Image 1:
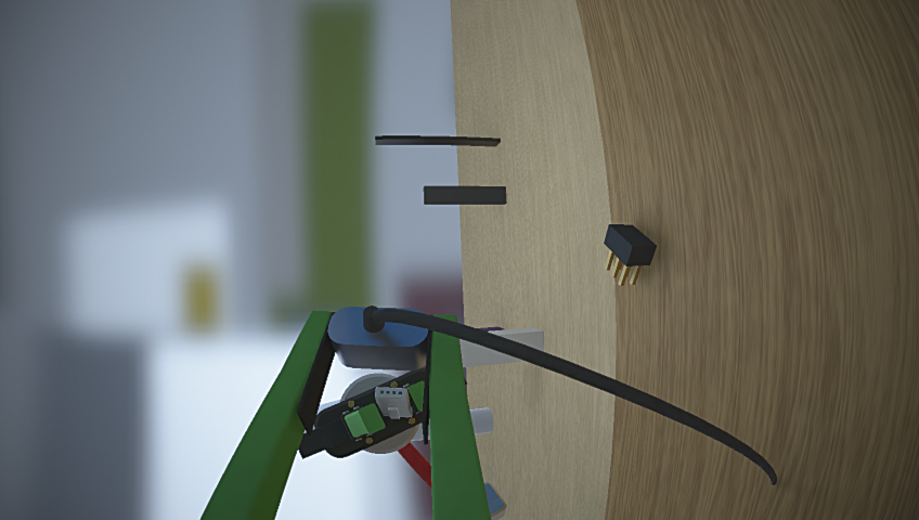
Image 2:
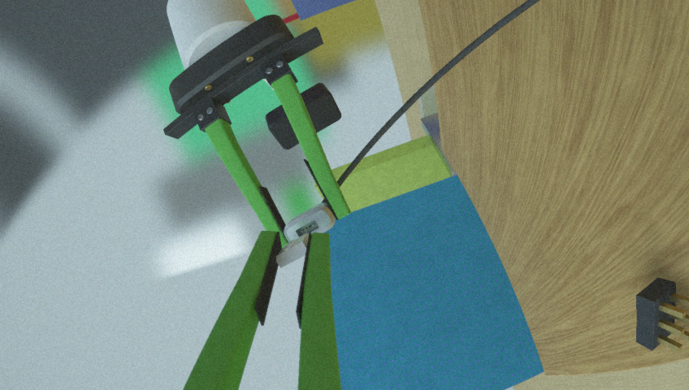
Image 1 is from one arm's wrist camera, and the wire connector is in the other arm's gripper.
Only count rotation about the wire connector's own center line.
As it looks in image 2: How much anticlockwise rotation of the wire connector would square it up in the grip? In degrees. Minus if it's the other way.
-31

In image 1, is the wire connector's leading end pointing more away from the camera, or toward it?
Toward

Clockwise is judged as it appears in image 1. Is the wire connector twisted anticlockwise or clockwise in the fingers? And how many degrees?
Clockwise, 31°

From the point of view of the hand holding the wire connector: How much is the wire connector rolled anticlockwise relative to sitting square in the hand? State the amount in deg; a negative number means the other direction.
31

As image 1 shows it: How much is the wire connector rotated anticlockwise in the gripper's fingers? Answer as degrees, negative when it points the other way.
-31
